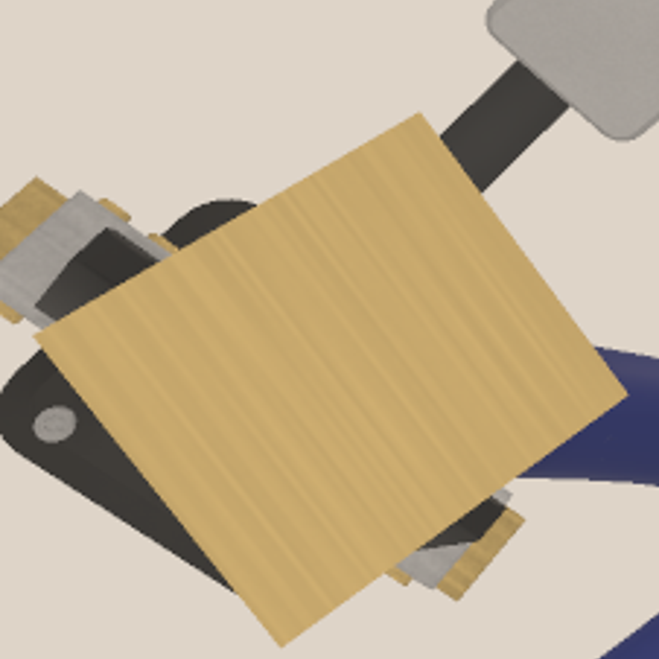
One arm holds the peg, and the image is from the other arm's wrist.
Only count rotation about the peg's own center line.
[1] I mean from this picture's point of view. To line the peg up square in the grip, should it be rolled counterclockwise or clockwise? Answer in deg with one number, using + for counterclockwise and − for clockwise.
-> 15

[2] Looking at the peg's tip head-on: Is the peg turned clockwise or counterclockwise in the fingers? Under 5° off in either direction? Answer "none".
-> clockwise

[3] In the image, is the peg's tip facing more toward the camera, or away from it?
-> toward

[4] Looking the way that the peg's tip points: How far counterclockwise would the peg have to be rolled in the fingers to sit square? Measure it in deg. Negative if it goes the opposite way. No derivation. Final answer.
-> -15
